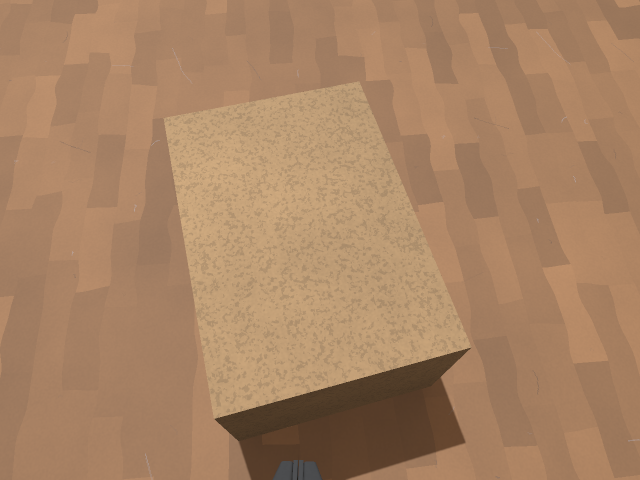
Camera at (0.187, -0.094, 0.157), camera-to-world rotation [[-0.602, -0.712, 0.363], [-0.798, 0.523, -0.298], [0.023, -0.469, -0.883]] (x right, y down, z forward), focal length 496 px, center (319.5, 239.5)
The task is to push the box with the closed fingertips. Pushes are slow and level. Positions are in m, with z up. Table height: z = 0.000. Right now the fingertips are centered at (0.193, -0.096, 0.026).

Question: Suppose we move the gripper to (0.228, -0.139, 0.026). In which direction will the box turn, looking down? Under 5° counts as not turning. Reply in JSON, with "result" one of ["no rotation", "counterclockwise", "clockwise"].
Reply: {"result": "counterclockwise"}

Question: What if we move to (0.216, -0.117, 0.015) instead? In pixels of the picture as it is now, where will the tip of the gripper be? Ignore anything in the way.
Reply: (311, 356)

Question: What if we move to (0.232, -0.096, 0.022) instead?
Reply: (216, 350)

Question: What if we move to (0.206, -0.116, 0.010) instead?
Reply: (330, 391)

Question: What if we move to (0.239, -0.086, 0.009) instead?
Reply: (183, 363)

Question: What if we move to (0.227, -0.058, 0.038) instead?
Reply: (67, 447)
